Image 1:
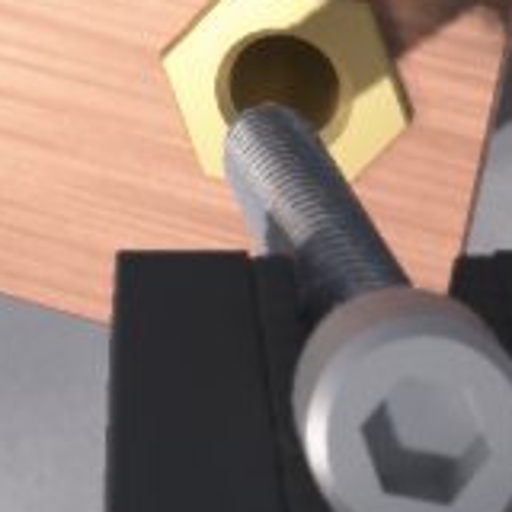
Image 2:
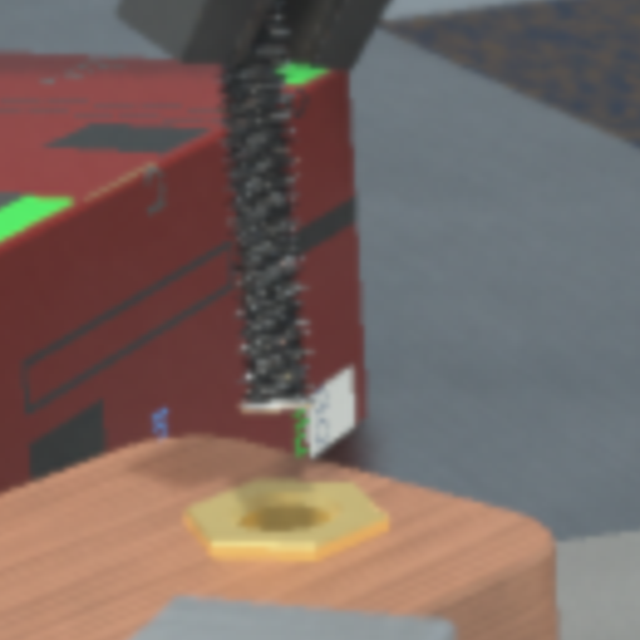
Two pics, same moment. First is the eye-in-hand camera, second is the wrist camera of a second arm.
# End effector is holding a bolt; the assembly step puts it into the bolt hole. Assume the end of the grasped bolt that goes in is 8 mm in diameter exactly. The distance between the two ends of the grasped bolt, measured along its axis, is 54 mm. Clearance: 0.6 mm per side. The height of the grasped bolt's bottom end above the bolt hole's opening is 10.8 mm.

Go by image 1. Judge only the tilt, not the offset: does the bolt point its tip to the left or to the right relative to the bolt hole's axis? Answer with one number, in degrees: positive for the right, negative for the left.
-12
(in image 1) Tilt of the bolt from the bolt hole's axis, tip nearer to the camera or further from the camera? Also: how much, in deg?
13° further
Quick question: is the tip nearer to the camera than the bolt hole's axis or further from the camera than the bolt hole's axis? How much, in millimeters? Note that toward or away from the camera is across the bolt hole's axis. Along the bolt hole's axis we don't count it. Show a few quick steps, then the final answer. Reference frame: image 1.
Image 1: tip at (270, 153), bolt hole at (283, 93)
Image 2: tip at (278, 409), bolt hole at (284, 511)
Let g be the gap along the axis, d the offset away from image 1's camera, and s the offset to the right in image 1
s ≈ -0.1 mm
In image 1 it looks 4.6 mm out along the axis: 0.42 g + 0.91 d = 4.6
In image 2 it looks 10.1 mm out along the axis: 0.94 g - 0.24 d + 0.25 s = 10.1
Solving: g = 10.8 mm, d = 0.1 mm
Answer: 0.1 mm further
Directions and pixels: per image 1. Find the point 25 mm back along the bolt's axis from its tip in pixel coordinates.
(328, 260)
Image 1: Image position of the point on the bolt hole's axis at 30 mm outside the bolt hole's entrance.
(247, 278)
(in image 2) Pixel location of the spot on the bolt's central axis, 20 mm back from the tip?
(263, 209)
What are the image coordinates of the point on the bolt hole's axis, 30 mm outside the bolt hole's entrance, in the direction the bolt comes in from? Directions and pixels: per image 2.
(266, 223)
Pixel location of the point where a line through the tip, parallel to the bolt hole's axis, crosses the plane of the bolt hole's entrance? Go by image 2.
(284, 511)
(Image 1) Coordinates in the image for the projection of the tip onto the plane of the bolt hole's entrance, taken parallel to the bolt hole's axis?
(282, 93)
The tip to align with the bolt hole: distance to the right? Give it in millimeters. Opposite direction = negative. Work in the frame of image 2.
0.0
